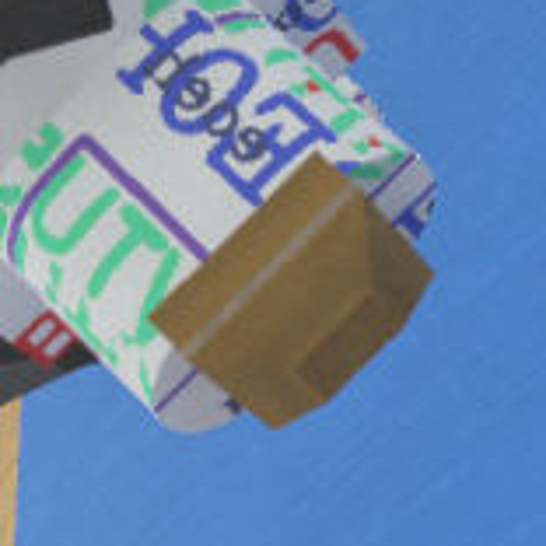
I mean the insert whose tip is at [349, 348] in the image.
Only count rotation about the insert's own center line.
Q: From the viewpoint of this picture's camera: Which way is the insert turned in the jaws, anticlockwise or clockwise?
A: anticlockwise

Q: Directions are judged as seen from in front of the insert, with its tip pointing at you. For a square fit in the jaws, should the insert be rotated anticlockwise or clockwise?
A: clockwise

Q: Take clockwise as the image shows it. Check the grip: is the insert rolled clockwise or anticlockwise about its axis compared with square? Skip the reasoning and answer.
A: anticlockwise

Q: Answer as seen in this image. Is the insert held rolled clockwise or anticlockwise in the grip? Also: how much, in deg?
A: anticlockwise, 15°
